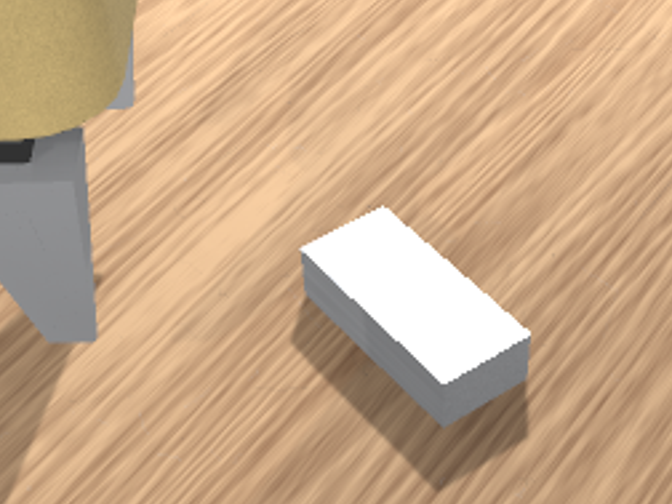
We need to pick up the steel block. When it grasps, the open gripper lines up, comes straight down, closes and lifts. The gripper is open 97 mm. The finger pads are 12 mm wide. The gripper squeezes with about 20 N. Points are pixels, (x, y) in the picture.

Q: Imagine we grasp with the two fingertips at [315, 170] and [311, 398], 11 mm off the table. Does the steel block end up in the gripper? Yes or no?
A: No
